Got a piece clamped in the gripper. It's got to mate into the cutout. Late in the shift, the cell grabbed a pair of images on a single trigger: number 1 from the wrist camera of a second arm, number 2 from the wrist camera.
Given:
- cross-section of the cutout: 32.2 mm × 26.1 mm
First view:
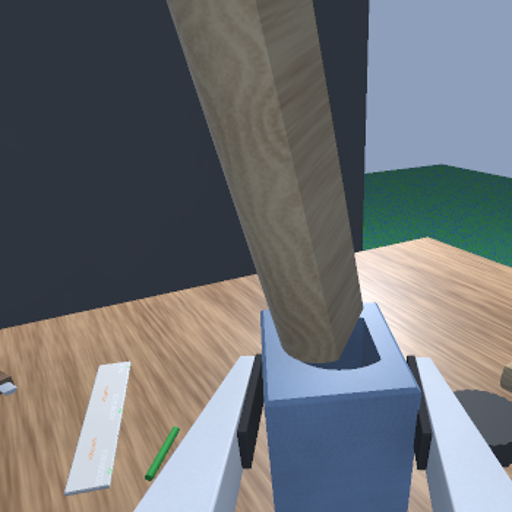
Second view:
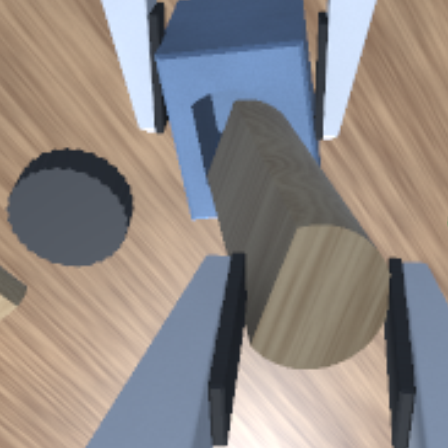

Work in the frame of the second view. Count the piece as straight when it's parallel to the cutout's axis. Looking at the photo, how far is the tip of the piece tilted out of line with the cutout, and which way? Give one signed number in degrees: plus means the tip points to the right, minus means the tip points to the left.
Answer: -8.4°
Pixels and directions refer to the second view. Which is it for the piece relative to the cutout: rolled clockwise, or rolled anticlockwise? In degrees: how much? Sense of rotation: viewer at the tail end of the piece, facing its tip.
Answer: clockwise, 29.4°
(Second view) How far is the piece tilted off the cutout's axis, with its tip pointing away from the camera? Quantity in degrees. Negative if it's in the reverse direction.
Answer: 11.4
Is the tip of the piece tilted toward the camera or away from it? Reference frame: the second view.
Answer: away
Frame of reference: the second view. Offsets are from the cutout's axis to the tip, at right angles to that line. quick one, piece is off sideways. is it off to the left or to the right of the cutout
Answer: to the right
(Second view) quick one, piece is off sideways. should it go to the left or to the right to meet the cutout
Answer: to the left
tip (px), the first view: [326, 329]
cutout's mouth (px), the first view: [339, 340]
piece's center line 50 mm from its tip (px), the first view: [286, 164]
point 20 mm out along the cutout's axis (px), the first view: [339, 278]
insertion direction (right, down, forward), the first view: [0.00, 0.85, 0.53]
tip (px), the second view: [247, 148]
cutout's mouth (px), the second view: [234, 143]
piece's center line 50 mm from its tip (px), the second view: [273, 206]
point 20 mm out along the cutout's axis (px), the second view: [229, 175]
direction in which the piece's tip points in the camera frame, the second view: [-0.25, -0.38, 0.89]
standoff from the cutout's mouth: 3.6 mm
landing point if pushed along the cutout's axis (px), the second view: [247, 143]
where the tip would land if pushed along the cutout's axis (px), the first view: [326, 340]
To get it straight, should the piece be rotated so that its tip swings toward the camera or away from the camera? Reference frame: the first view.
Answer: Toward the camera
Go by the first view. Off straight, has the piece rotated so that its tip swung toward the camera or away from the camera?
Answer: Away from the camera
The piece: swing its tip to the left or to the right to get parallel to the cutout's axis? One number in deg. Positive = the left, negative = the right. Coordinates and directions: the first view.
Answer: 9.8
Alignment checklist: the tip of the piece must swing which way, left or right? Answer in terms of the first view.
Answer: left
